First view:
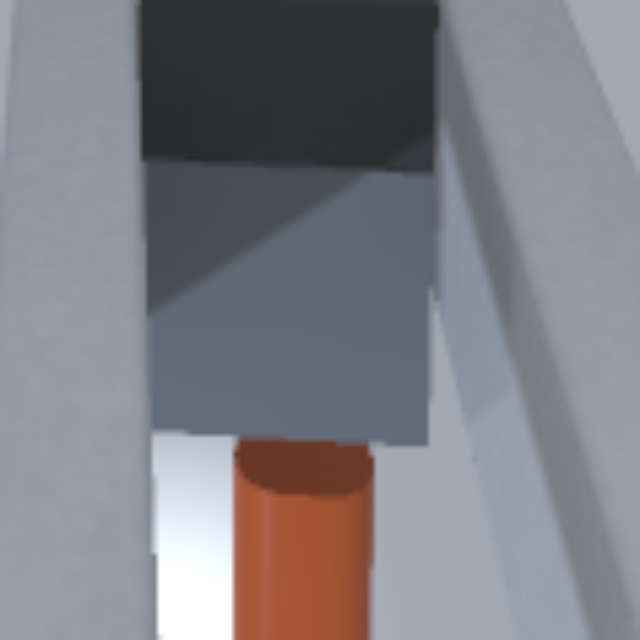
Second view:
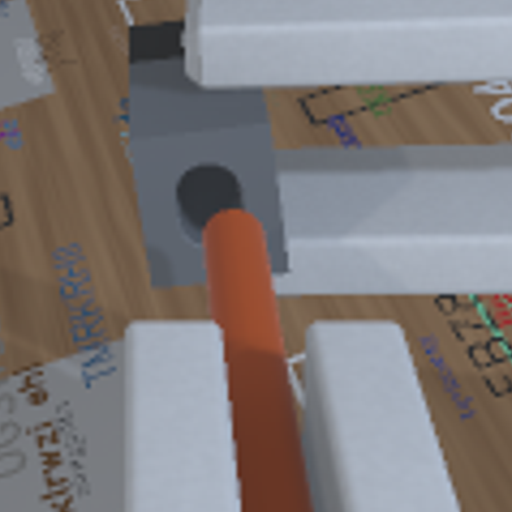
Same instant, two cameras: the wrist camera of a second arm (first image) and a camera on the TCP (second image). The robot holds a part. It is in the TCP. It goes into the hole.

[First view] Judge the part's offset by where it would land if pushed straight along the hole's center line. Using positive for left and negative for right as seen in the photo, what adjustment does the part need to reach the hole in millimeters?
+1.2 mm

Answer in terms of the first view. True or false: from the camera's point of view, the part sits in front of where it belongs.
True

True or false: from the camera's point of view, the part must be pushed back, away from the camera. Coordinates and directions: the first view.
True

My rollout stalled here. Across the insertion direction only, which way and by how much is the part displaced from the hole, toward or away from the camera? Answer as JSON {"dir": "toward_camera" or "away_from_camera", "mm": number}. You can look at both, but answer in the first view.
{"dir": "toward_camera", "mm": 1.5}
